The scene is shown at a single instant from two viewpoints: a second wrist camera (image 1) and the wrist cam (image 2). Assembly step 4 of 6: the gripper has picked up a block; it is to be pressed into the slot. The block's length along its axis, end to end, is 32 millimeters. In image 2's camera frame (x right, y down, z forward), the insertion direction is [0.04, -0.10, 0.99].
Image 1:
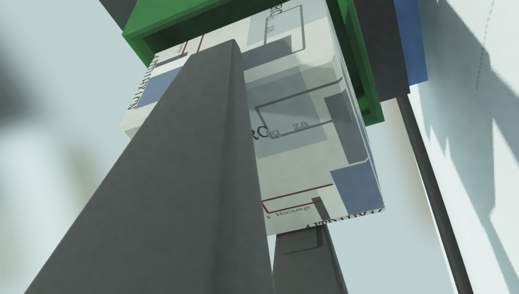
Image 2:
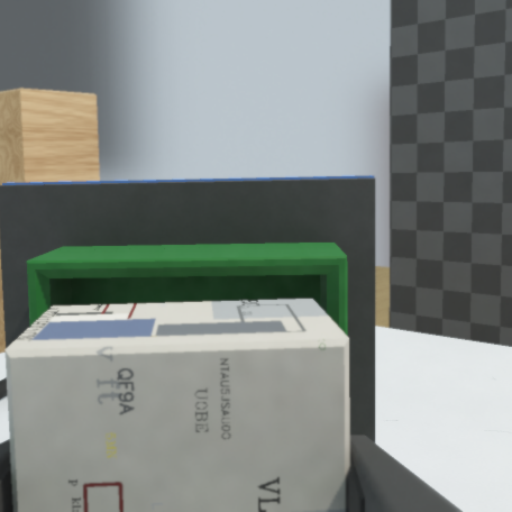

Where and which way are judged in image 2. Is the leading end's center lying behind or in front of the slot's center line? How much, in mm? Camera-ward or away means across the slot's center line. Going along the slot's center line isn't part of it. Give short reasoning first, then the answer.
Image 2: leading end at [186, 426], slot at [189, 415]
Image 1: leading end at [268, 92], slot at [266, 83]
Let g be the gap along the axis, d the offset away from image 2's camera, and s the offset to the right in image 2
s ≈ 0.1 mm
In image 2 it looks 2.0 mm out along the axis: 0.35 g + 0.94 d = 2.0
In image 1 it looks 2.7 mm out along the axis: 0.61 g - 0.07 d - 0.79 s = 2.7
Solving: g = 4.6 mm, d = 0.4 mm
Final answer: Behind, 0.4 mm
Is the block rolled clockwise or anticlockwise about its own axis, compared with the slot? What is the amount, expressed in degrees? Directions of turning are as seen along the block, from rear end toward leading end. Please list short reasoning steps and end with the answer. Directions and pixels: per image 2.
Across its leading end, its midline runs from [63, 431] to [308, 421]
Matched to the slot, that would run from [63, 431] to [308, 421]
So it's rolled about 0°
Final answer: 0°
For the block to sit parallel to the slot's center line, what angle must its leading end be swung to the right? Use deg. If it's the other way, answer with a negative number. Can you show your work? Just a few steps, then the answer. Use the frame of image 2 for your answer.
Leading end at [186, 426]
30 mm back along its center line: [184, 505]
If it were straight, that would be at [163, 506]
The difference has a component of 19.1 px to the right
At about 7.4 px/mm, that's 19.1 / 7.4 = 2.6 mm
Its rear end leans asin(2.6 / 30) = 5° that way, so its leading end points to the left
Final answer: 5
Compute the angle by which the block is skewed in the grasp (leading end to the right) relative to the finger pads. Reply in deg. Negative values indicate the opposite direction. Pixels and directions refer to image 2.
-5
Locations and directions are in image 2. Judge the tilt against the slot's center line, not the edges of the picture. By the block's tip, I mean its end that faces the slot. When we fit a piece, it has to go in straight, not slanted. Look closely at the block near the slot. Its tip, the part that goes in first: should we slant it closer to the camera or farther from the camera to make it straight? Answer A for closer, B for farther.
A
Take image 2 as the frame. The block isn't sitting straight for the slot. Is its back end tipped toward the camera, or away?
Toward
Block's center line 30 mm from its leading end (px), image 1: [263, 169]
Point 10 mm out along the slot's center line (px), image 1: [266, 106]
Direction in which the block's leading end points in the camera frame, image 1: [0.04, -0.67, 0.74]
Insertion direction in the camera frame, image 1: [0.00, -0.73, 0.68]
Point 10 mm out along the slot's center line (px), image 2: [183, 435]
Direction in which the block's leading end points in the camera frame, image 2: [-0.06, -0.10, 0.99]
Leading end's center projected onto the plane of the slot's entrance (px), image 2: [189, 417]
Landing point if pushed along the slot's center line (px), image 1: [268, 82]
